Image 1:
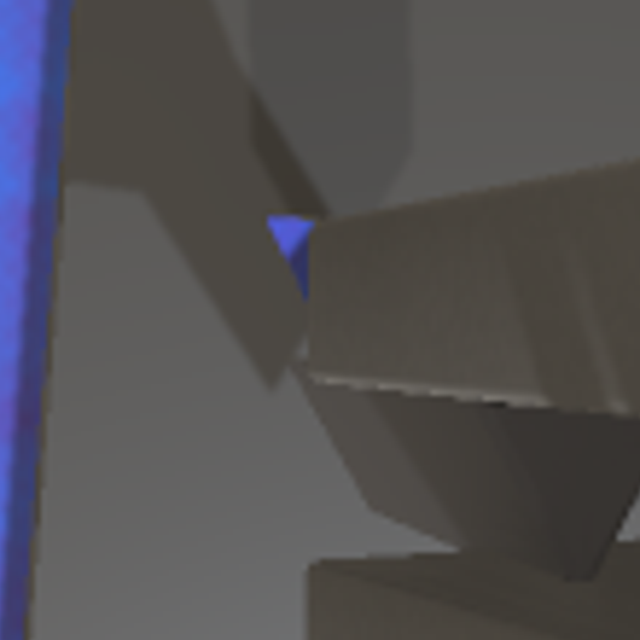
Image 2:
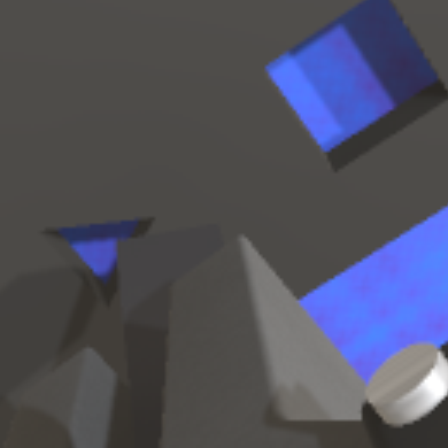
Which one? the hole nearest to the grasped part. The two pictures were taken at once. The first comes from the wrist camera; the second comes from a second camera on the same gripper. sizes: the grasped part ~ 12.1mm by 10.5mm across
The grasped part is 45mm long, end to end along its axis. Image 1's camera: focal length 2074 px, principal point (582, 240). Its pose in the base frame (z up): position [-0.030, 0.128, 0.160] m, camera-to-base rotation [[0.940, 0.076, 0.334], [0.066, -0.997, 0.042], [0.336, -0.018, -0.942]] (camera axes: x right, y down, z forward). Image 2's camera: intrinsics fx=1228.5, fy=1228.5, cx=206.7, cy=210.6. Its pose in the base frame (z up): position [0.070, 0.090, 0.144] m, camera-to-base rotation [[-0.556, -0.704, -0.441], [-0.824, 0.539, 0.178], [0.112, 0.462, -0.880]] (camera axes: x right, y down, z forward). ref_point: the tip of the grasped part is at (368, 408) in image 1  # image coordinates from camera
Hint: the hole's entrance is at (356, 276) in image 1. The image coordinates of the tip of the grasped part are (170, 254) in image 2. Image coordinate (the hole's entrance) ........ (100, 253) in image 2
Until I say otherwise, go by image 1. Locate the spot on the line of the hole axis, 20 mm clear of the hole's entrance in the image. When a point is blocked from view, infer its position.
(428, 276)
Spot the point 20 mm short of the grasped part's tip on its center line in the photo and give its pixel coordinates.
(447, 428)
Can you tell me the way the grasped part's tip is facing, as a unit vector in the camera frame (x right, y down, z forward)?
[-0.34, 0.02, 0.94]
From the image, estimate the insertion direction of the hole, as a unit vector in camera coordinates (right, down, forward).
[-0.34, 0.02, 0.94]
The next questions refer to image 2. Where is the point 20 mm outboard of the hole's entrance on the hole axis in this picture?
(107, 341)
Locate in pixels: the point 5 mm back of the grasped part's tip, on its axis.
(174, 276)
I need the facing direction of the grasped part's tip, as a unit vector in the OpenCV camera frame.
[-0.11, -0.46, 0.88]
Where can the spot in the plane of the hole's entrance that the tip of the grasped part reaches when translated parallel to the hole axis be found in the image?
(164, 217)
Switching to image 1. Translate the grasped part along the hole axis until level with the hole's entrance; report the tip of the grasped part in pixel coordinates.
(338, 401)
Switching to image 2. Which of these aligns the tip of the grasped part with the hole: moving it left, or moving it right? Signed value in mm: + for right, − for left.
-8.4
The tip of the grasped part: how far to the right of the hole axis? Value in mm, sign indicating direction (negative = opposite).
8.4
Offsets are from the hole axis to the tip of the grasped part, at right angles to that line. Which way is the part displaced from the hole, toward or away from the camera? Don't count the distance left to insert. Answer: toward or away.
toward
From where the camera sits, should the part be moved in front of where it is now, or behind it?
behind
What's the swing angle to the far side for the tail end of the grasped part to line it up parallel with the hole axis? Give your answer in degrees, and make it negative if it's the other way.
0
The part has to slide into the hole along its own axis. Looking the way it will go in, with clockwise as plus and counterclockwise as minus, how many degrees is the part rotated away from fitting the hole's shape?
-4°
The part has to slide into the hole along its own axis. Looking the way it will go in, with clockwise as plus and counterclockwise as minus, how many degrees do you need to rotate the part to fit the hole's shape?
+4°
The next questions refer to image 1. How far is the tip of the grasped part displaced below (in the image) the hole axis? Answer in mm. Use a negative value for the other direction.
9.2
